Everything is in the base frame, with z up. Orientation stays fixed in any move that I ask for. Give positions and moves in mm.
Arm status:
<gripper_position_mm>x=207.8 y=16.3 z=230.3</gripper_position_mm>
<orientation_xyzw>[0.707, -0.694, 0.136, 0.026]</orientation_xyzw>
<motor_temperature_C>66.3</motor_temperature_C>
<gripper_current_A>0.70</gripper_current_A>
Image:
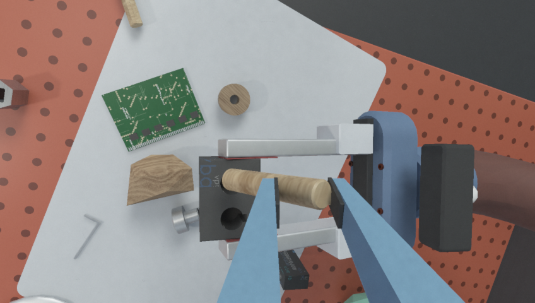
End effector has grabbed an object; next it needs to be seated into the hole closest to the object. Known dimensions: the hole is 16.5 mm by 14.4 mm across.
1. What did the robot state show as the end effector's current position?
x=207.8 y=16.3 z=230.3
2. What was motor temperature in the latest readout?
66.3 C
